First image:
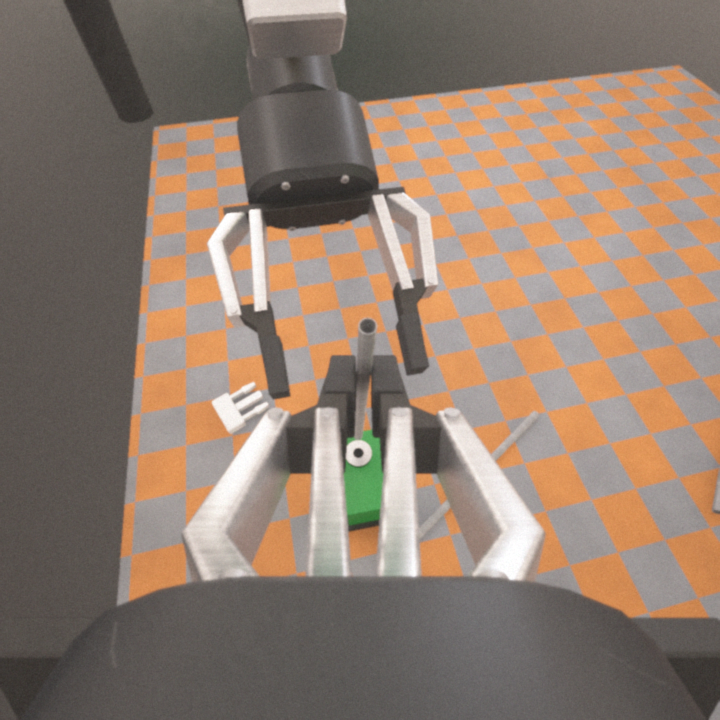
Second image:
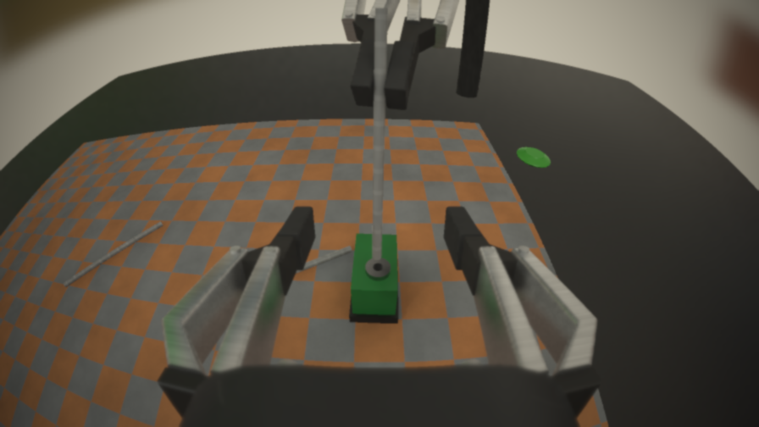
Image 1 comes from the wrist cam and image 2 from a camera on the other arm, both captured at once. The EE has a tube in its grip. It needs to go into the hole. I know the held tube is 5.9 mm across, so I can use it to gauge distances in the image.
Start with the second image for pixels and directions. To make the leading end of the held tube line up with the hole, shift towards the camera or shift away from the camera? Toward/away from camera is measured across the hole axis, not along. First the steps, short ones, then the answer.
The second image: leading end at (376, 257), hole at (378, 267)
The first image: leading end at (358, 435), hole at (358, 452)
Let g be the gap along the axis, d the offset away from the second image's camera, and s the offset to the right in the second image
s ≈ -1.0 mm
In the second image it looks 6.3 mm out along the axis: 0.63 g + 0.78 d = 6.3
In the first image it looks 11.0 mm out along the axis: 0.33 g - 0.93 d - 0.15 s = 11.0
Solving: g = 17.0 mm, d = -5.6 mm
So: away

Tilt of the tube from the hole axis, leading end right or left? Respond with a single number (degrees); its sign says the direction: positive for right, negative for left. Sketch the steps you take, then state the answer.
Leading end at (376, 257)
50 mm back along its center line: (378, 188)
If it were straight, that would be at (378, 196)
The difference has a component of 0.3 px left
At about 1.82 px/mm, that's 0.3 / 1.82 = 0.2 mm
Its upper end leans asin(0.2 / 50) = 0° that way
So: 0

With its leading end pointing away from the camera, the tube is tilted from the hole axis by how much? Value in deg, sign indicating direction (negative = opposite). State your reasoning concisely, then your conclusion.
If it were straight, the tube would be seen about 40° from end-on
It's seen about 49° from end-on
Its upper end leans 49 - 40 = 9° away from the camera, so its leading end points towards the camera
So: -9

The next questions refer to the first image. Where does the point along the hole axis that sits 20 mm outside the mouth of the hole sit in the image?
(358, 441)

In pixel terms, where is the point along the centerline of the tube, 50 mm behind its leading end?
(359, 413)

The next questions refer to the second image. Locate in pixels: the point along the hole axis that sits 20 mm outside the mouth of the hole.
(378, 247)

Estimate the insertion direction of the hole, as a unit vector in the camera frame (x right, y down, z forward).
[-0.02, 0.75, 0.67]

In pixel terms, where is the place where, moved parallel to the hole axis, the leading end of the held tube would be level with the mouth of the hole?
(376, 273)

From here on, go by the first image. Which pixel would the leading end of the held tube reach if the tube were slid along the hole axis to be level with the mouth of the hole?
(358, 444)

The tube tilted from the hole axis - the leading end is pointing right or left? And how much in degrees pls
left, 2 degrees
